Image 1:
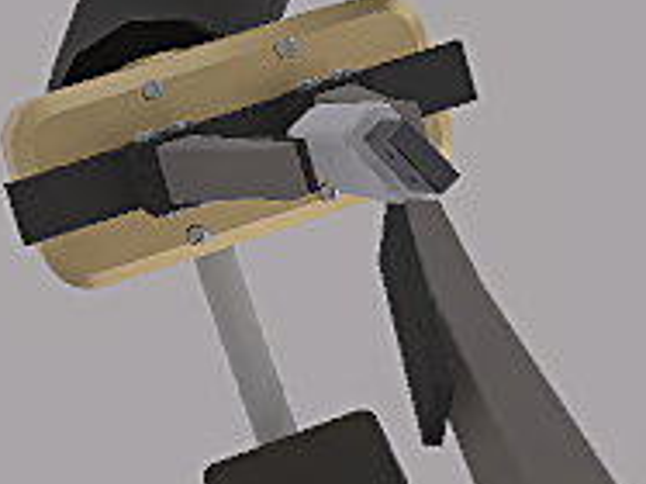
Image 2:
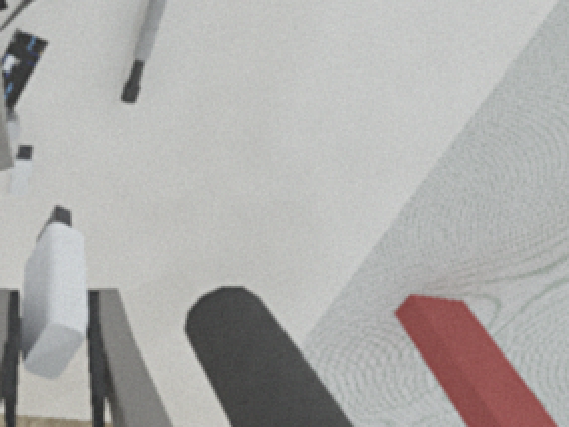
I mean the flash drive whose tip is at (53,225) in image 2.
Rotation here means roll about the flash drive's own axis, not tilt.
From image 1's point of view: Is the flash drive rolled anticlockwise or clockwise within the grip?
Anticlockwise
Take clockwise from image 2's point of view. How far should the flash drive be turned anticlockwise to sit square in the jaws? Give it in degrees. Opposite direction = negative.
27
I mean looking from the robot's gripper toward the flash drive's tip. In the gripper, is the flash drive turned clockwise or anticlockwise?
Clockwise
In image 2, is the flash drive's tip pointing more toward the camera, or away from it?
Away
